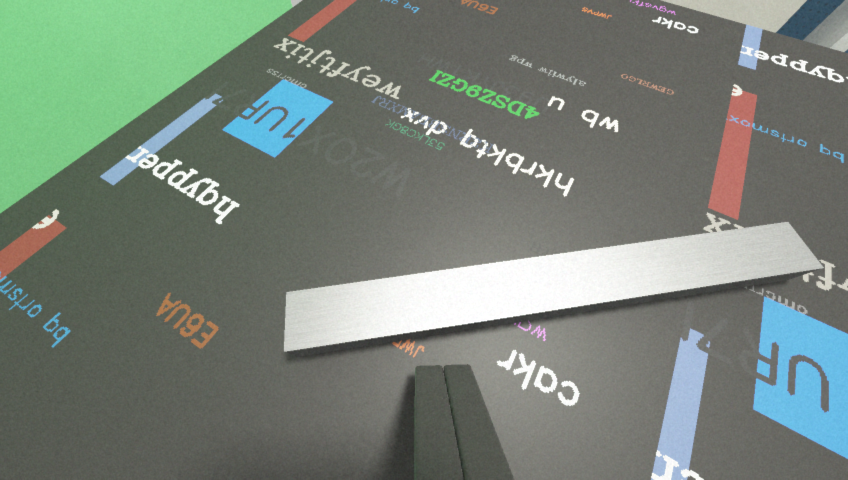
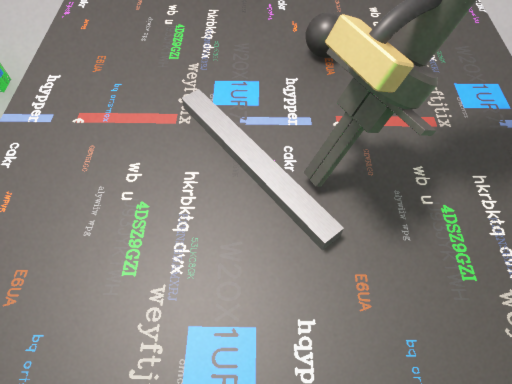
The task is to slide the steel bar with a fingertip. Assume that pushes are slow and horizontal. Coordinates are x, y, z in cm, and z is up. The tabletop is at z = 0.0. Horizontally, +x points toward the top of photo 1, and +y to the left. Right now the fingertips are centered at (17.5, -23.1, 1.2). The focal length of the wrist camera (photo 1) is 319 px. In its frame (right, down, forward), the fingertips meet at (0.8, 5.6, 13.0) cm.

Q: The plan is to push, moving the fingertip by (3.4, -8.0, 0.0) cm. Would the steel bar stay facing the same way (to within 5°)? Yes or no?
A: Yes

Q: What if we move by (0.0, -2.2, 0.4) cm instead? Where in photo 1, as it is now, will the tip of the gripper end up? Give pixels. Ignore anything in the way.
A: (499, 375)

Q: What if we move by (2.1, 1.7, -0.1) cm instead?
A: (402, 324)
